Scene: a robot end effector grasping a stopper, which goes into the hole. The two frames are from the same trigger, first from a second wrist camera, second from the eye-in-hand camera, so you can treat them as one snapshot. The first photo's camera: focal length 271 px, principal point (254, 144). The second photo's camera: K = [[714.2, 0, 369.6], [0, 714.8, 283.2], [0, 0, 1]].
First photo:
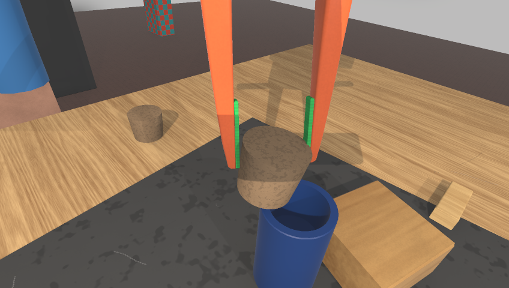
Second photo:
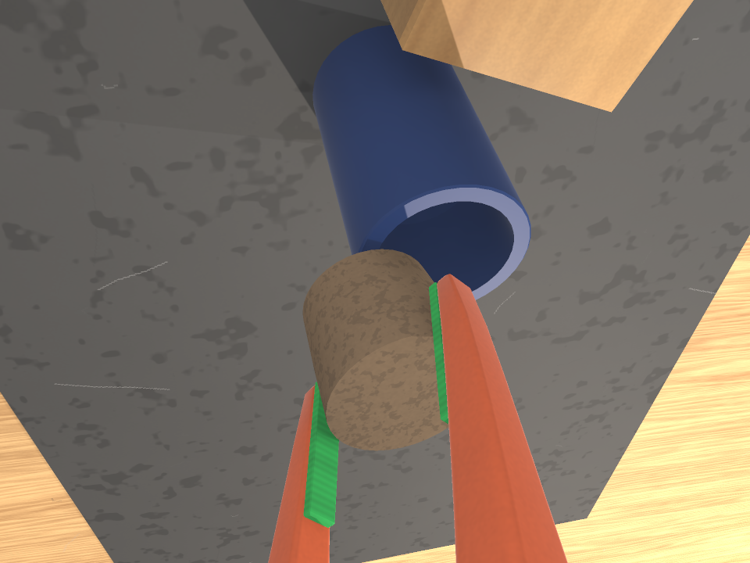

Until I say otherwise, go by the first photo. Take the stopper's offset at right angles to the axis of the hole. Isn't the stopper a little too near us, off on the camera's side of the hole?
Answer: No
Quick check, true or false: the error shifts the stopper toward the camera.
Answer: False
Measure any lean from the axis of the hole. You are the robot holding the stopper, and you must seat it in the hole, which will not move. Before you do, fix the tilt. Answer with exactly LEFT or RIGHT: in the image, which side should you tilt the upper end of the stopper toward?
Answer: LEFT
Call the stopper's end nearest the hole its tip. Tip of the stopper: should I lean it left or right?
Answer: Right.
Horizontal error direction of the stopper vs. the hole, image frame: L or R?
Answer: L
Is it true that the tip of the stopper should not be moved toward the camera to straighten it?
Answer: Yes
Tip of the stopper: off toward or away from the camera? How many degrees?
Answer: Toward, 3°
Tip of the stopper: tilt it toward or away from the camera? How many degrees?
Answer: Away, 3°
